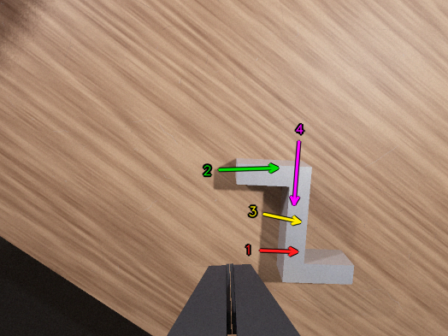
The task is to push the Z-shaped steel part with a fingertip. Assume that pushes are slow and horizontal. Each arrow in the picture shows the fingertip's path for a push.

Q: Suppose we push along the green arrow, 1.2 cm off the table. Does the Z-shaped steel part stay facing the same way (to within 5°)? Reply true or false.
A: false
